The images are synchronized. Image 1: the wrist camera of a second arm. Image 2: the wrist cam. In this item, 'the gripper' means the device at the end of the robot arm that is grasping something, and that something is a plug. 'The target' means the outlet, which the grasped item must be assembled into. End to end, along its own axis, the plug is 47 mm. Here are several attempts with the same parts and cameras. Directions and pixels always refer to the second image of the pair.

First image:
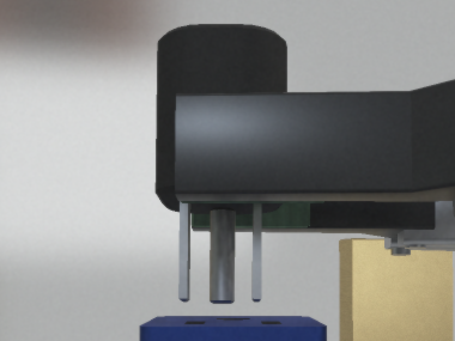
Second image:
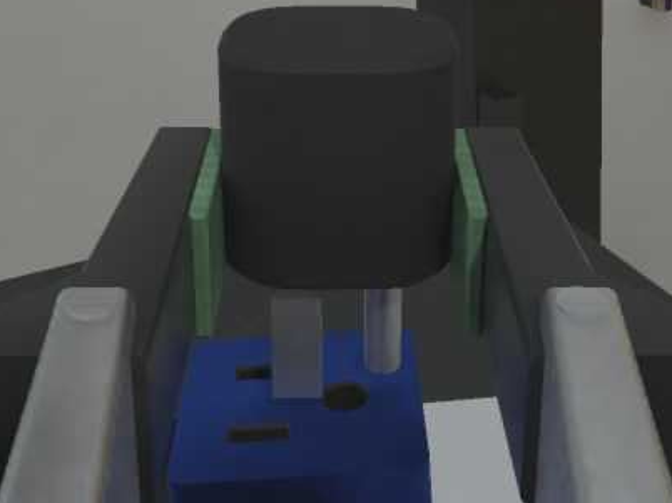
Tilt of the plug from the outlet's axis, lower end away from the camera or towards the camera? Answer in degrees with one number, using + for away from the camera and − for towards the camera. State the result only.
1
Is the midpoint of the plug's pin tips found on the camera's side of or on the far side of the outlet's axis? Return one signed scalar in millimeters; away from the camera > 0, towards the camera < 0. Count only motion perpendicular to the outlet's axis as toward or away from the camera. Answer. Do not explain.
1.9
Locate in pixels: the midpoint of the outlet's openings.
(300, 398)

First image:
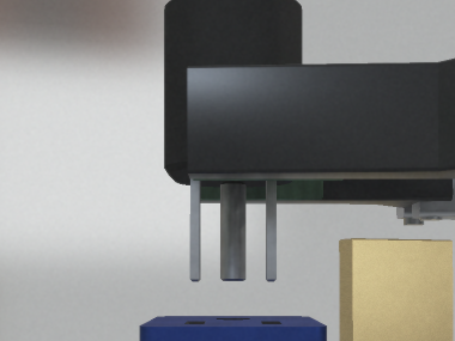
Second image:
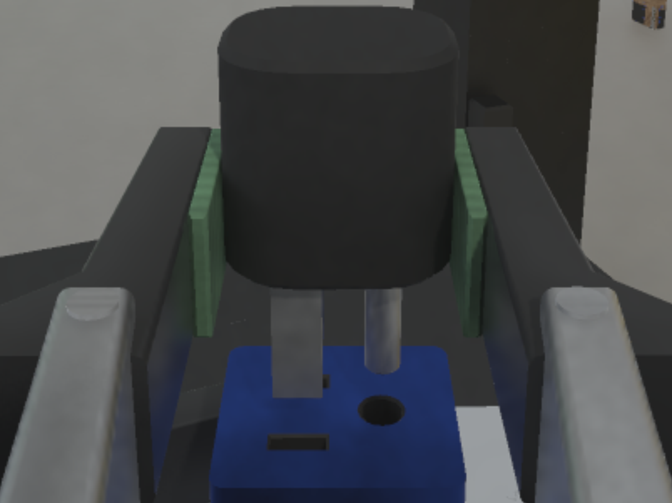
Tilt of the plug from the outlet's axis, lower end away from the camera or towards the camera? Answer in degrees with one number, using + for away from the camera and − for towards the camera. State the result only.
0
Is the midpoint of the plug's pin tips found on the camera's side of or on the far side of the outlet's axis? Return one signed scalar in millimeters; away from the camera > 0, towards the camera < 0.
0.0
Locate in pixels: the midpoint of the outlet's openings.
(337, 410)
